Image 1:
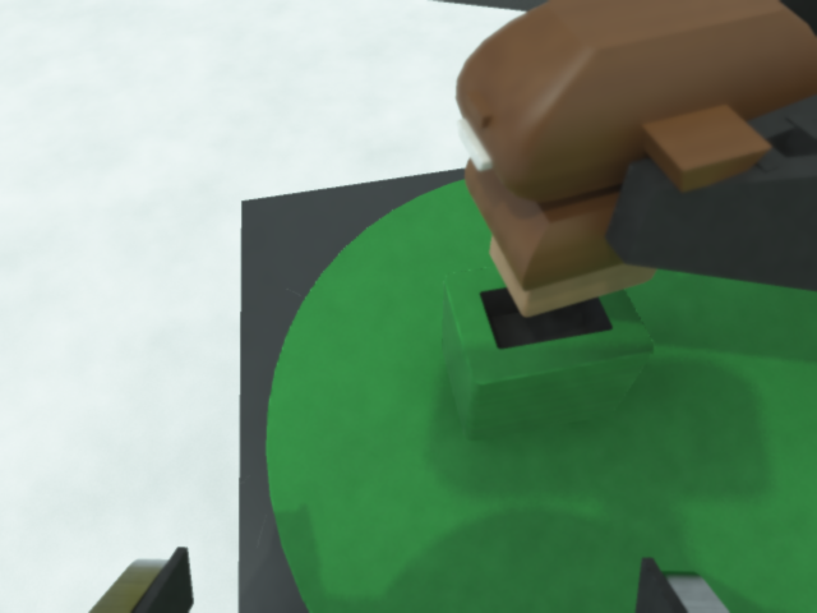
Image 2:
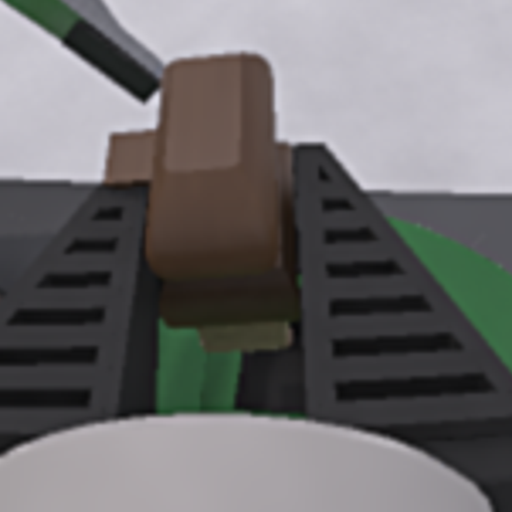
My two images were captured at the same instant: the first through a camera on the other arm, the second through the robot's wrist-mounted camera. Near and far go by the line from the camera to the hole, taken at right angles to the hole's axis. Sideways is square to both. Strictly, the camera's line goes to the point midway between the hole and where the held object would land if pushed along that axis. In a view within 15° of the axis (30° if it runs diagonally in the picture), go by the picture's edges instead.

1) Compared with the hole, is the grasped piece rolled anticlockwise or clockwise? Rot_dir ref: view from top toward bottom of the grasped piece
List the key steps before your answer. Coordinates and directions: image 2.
Across its bottom, its midline runs from [207, 299] to [286, 292]
Matched to the hole, that would run from [208, 294] to [286, 297]
So it's rolled about 7° anticlockwise
Answer: anticlockwise
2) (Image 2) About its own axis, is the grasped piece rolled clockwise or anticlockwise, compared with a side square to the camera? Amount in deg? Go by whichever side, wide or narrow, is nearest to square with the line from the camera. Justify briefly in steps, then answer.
Across its bottom, its midline runs from [207, 299] to [286, 292]
Square to the camera, that would run from [208, 304] to [285, 287]
So it's rolled about 11° clockwise
Answer: clockwise, 11 degrees
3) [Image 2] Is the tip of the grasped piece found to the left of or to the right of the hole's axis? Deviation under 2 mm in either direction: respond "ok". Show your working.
Bottom at [246, 296], hole at [279, 357]
Gap along the axis ≈ 18.2 mm
Pushed straight in, it lands at [257, 352]
Its miss has a component of 21.5 px to the left
Scale that way ≈ 5.4 px/mm
Offset = 21.5 / 5.4 = 4.0 mm
Answer: left
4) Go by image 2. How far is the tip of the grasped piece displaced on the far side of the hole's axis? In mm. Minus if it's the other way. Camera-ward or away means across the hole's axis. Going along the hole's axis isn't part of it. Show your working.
Image 2: bottom at [246, 296], hole at [279, 357]
Image 1: bottom at [567, 268], hole at [544, 310]
Let g be the gap along the axis, d the offset away from image 2's camera, and s the offset to the right in image 2
s ≈ -4.0 mm
In image 2 it looks 11.2 mm out along the axis: 0.54 g + 0.84 d + 0.02 s = 11.2
In image 1 it looks 7.8 mm out along the axis: 0.61 g - 0.57 d + 0.55 s = 7.8
Solving: g = 18.1 mm, d = 1.8 mm
Answer: 1.8
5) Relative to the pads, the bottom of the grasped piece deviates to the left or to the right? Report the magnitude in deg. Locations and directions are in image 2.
right, 4 degrees
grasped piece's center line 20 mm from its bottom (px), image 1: [600, 179]
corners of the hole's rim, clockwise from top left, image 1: [478, 291], [586, 273], [614, 329], [497, 350]
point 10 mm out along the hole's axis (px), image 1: [553, 279]
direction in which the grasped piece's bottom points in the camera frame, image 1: [0.02, 0.56, 0.83]
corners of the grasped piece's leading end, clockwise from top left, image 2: [209, 248], [284, 242], [288, 347], [206, 353]
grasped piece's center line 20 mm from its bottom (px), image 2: [229, 220]
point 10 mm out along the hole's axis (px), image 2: [275, 327]
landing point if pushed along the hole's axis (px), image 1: [548, 328]
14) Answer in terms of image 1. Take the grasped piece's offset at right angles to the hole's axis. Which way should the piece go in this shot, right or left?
It should go left.
